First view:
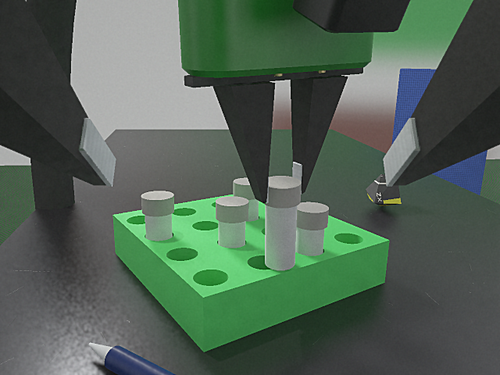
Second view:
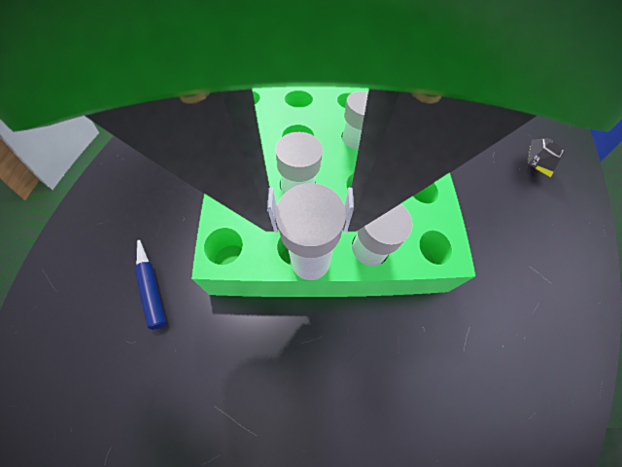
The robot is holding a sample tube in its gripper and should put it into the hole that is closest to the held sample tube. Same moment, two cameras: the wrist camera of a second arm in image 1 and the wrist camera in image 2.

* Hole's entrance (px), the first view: [263, 262]
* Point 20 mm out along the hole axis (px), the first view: [264, 237]
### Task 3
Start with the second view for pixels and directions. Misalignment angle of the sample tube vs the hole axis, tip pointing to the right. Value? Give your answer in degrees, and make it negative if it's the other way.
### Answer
3
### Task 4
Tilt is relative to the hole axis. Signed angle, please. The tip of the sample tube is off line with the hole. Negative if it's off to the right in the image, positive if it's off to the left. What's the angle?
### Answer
-3°
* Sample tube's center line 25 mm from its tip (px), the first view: [280, 233]
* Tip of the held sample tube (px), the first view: [279, 263]
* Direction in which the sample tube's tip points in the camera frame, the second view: [0.00, 0.38, 0.93]
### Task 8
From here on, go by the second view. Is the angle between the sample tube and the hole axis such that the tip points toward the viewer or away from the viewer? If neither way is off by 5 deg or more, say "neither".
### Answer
neither
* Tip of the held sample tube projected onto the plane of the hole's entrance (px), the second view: [310, 262]
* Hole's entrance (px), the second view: [297, 246]
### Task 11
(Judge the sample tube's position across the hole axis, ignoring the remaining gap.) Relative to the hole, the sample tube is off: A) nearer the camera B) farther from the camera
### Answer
A
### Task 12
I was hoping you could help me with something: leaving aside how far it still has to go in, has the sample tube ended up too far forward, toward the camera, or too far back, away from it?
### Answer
forward
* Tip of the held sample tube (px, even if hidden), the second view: [310, 261]
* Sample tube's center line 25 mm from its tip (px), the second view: [310, 247]
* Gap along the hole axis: 0.0010 m
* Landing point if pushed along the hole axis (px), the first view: [279, 264]
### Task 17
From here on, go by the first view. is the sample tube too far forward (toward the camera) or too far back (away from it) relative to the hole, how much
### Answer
too far forward, 3.1 mm
